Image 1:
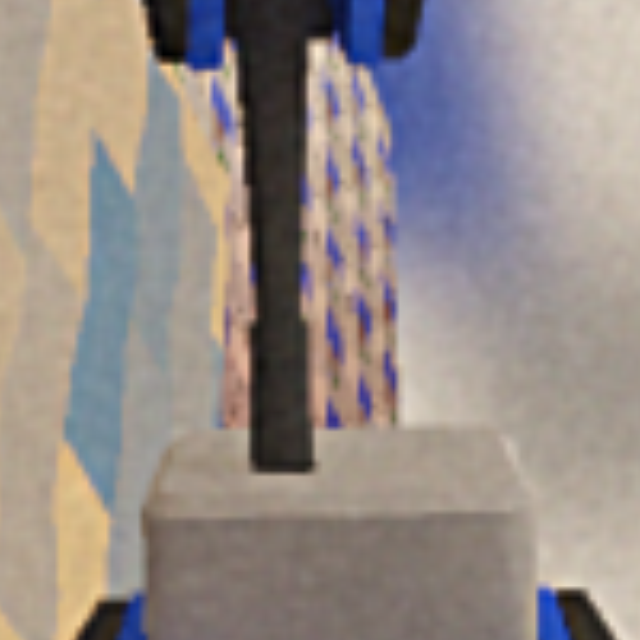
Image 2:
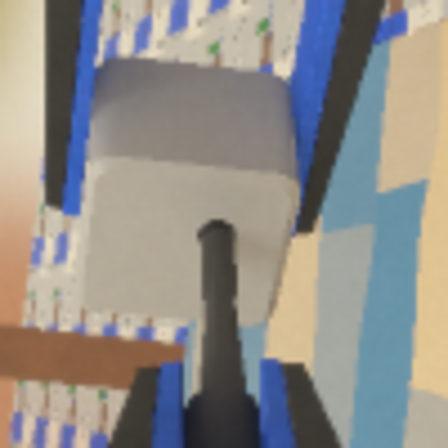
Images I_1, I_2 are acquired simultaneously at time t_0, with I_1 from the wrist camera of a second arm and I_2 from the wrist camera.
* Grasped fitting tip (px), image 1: (281, 462)
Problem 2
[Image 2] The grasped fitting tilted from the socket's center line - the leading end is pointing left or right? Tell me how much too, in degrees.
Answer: 0°
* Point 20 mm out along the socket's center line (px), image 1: (277, 168)
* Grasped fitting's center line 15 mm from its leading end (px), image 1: (276, 241)
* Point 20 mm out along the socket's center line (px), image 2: (220, 351)
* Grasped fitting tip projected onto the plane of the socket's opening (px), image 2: (217, 241)
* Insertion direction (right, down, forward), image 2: [-0.02, -0.59, 0.81]
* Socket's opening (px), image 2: (217, 235)
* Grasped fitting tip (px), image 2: (217, 241)
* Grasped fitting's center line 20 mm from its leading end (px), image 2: (220, 357)
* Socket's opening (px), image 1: (284, 467)
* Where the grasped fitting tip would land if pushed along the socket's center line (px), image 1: (281, 464)
